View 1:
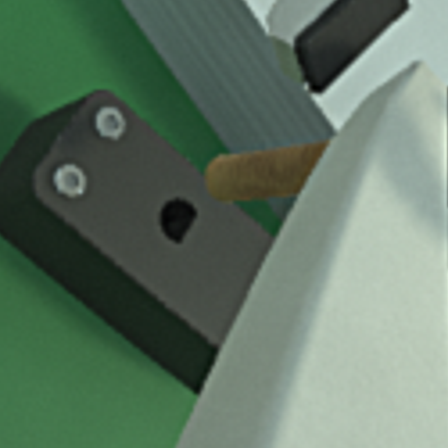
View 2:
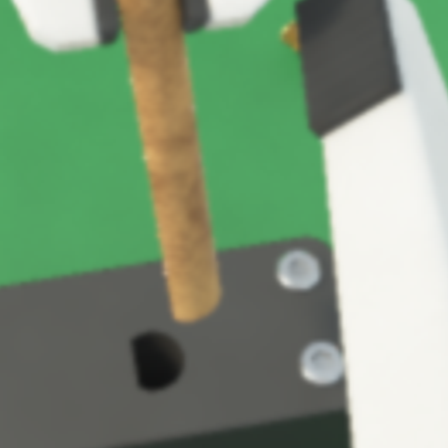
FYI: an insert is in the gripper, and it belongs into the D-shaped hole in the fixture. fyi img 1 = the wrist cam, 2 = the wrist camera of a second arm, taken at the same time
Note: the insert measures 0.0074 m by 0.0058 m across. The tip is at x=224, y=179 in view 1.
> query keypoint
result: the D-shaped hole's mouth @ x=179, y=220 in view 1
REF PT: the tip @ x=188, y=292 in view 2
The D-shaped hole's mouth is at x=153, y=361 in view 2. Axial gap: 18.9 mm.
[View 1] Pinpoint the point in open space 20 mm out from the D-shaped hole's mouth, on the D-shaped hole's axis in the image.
x=242, y=204
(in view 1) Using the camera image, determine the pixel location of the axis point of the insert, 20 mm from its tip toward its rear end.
x=298, y=170
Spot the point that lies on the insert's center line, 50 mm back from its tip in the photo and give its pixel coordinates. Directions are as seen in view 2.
x=142, y=12
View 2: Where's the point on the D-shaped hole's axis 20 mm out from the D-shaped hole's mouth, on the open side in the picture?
x=148, y=279
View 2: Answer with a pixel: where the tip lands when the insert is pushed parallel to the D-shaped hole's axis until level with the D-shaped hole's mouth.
x=190, y=368
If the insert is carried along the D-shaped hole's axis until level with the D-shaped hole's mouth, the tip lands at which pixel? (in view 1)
x=166, y=196
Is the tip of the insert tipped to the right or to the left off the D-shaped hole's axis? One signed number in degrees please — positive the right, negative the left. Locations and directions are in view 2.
+4
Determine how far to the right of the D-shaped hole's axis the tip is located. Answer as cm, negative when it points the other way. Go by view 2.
+0.45
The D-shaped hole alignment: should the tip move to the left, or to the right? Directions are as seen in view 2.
Left
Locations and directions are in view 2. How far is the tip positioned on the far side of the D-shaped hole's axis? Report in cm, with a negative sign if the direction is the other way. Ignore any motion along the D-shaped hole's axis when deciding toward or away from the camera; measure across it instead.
-0.12
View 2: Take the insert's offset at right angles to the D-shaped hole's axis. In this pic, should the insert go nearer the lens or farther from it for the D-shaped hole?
Farther
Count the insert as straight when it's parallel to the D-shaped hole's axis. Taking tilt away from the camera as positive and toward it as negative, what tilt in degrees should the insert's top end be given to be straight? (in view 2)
-3°
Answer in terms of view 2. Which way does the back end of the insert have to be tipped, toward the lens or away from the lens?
Toward the lens
